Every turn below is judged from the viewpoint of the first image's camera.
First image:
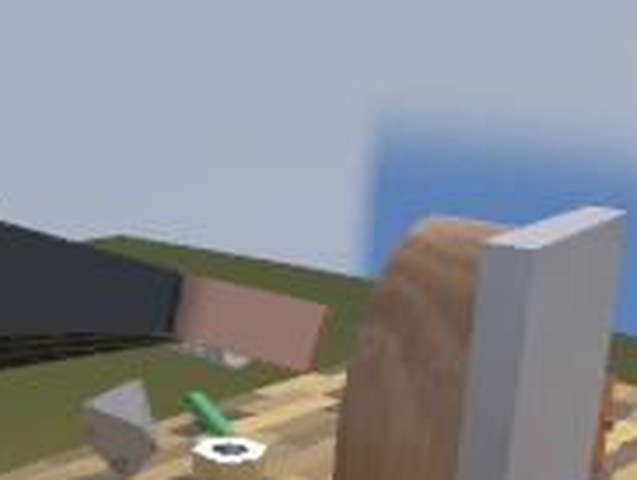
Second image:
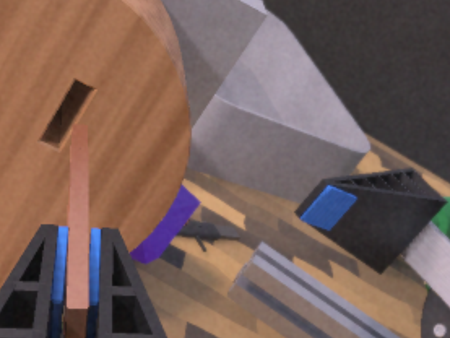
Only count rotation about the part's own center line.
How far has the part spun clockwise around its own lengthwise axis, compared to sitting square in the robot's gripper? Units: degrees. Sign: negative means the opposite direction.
0.1
